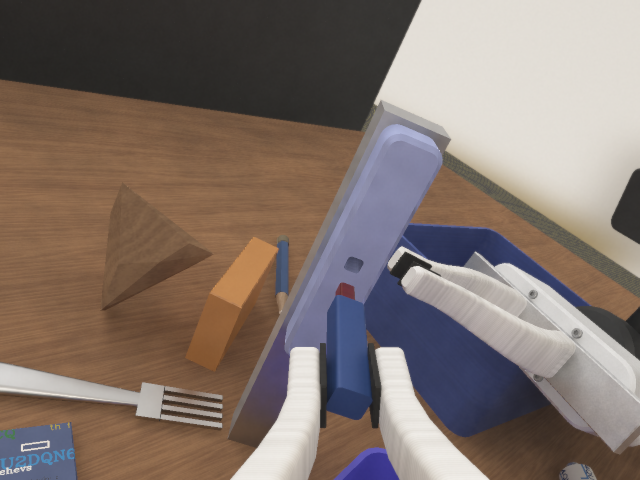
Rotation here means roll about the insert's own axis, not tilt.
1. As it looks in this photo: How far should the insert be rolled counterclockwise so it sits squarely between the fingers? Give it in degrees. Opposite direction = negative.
22

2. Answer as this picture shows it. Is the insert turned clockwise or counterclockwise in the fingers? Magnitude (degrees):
22° clockwise

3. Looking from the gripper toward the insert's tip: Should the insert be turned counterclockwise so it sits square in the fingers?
Yes

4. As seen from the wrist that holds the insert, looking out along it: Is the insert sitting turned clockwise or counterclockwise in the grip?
Clockwise
